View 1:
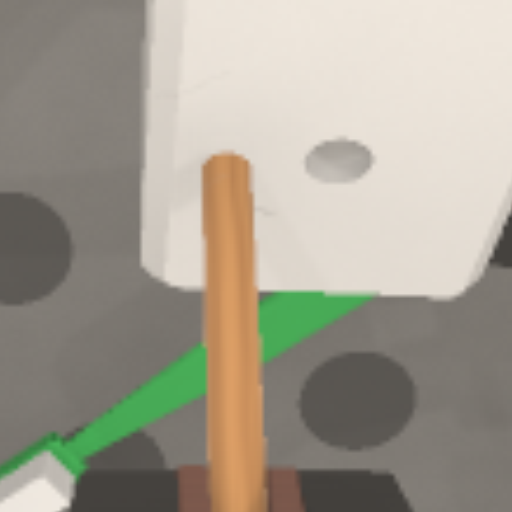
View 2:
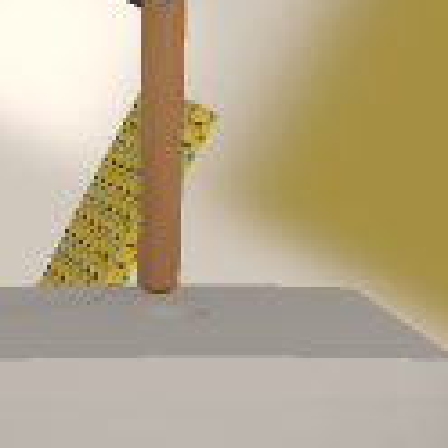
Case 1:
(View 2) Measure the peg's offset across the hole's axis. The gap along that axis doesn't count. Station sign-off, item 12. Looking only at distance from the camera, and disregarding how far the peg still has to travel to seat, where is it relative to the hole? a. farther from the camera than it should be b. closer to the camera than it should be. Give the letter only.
a
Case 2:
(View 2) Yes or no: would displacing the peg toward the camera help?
Yes
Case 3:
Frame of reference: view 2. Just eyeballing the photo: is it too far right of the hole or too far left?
It's too far left.
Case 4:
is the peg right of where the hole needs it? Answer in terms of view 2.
no
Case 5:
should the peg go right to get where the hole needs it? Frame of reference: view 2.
yes
